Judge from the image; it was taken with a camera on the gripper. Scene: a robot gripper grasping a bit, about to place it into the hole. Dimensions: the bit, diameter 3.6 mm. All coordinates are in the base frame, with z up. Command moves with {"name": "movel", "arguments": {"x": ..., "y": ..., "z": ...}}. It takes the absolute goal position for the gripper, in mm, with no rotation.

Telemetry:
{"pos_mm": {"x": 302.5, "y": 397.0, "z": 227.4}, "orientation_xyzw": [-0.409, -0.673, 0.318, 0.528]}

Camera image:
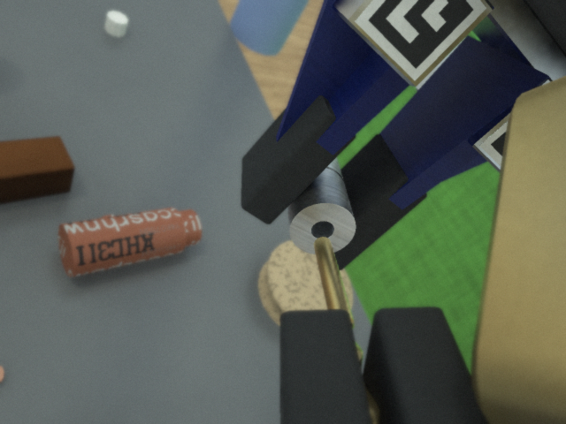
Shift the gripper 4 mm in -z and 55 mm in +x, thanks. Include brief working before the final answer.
Now at {"x": 302.5, "y": 397.0, "z": 227.4}
Move by {"x": 55.0, "y": 0.0, "z": -4.0}
x: 302.5 + 55.0 = 357.5
y: 397.0 + 0.0 = 397.0
z: 227.4 - 4.0 = 223.4
Final answer: {"name": "movel", "arguments": {"x": 357.5, "y": 397.0, "z": 223.4}}
